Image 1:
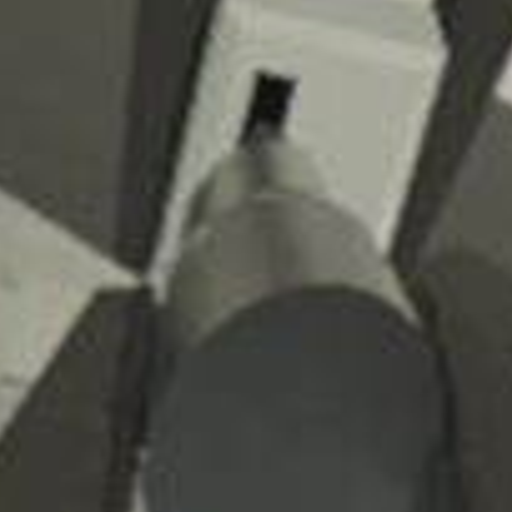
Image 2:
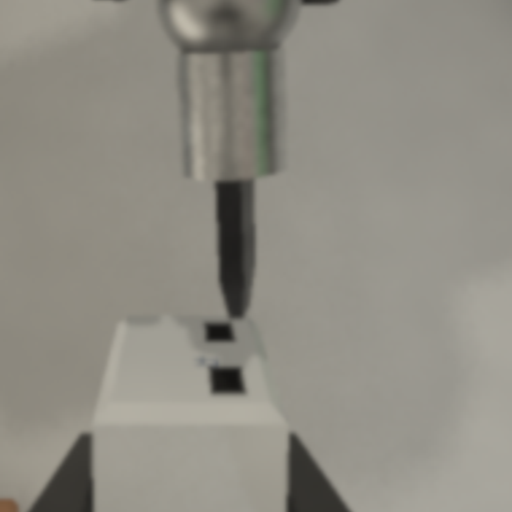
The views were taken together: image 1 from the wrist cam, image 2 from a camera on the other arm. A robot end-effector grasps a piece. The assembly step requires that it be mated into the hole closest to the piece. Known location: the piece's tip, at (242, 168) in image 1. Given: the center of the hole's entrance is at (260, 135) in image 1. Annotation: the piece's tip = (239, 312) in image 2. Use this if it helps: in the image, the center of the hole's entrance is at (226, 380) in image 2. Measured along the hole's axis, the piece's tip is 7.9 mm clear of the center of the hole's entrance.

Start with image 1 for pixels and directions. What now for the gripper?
Tilt the piece's back end 4° to the left, pivoting on its tip. Twist it 10° anticlockwise, as seen from its back end. Move the piece 2 mm to the right and 1 mm nearer to the camera. Then slide it straight in.
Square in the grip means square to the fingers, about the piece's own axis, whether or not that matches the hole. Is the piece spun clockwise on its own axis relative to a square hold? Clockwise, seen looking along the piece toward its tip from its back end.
yes
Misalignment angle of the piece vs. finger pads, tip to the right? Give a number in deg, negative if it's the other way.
-4
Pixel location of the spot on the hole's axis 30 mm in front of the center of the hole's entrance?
(259, 253)
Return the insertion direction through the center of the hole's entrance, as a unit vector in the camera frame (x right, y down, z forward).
[0.01, -0.41, 0.91]
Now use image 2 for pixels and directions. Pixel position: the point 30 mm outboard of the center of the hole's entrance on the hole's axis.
(230, 114)
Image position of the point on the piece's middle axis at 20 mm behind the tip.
(233, 134)
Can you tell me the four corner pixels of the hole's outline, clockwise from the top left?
(209, 367), (239, 367), (245, 394), (212, 394)
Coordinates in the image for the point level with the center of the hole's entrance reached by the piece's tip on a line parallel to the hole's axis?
(238, 378)
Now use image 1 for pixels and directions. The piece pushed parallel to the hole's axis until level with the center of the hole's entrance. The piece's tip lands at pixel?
(243, 140)
